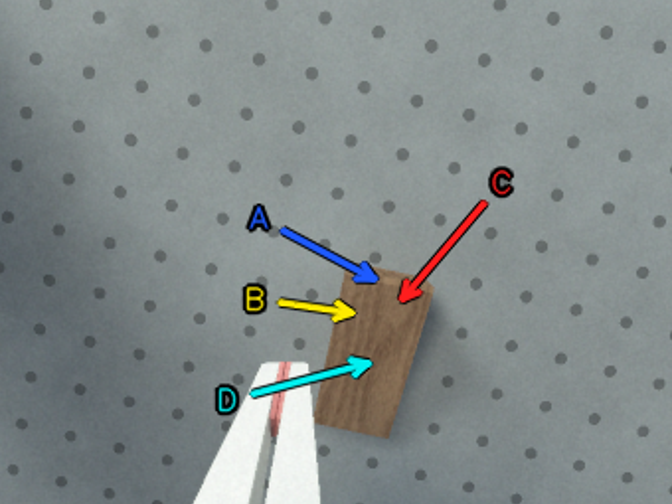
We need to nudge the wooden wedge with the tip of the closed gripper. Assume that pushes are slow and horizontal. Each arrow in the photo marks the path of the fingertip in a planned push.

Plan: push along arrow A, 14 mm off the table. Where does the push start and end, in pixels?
From (283, 230) to (374, 279)

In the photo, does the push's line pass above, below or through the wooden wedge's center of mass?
Above it

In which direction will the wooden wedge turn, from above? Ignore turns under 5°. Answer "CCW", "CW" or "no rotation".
CW
